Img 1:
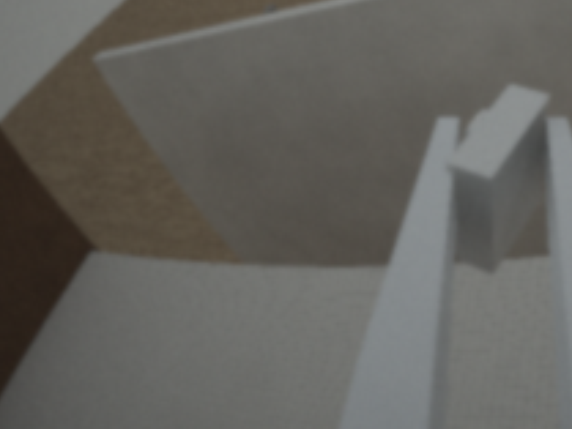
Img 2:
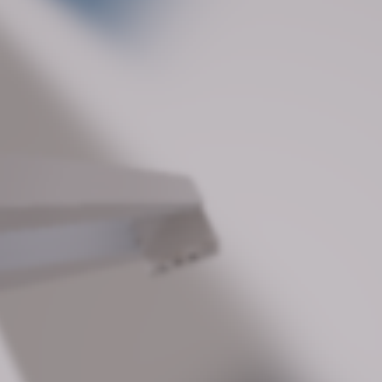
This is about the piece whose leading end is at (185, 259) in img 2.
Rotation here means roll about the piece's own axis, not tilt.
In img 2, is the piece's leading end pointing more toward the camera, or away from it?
Toward
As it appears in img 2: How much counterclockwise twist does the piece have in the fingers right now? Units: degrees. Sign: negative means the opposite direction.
26
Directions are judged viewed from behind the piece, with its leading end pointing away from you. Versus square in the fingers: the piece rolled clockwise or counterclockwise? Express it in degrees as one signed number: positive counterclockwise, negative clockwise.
-26
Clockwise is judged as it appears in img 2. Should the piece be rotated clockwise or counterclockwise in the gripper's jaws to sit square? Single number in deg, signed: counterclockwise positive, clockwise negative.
-26
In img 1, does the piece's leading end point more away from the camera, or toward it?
Away
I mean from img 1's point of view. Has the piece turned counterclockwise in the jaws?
No
